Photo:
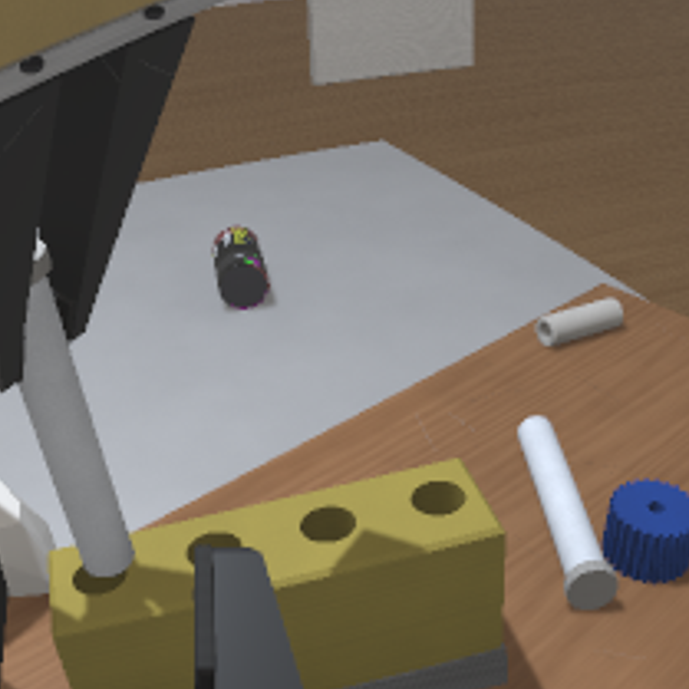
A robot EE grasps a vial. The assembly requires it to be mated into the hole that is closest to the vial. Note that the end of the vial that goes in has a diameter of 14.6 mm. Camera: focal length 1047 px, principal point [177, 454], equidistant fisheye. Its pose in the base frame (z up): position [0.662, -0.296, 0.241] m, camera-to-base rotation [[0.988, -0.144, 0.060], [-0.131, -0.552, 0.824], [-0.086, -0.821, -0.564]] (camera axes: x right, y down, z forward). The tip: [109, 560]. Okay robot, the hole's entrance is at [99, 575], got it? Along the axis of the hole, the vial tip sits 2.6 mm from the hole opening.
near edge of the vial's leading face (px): [114, 575]
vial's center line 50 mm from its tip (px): [60, 417]
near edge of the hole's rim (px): [104, 593]
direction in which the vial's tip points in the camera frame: [0.21, 0.77, 0.60]
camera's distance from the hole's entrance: 29.1 cm
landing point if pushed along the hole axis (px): [111, 567]
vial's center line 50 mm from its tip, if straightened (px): [67, 410]
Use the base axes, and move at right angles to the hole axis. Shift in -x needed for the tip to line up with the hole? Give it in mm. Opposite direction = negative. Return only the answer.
3.6
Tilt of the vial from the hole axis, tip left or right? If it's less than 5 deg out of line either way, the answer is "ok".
ok
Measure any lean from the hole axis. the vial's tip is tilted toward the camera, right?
no
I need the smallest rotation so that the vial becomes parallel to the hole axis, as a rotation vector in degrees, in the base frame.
[-2, 2, 0]
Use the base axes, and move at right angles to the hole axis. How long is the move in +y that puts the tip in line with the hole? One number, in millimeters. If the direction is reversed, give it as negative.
-2.3
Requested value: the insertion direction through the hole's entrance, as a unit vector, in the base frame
[0.09, 0.00, -1.00]
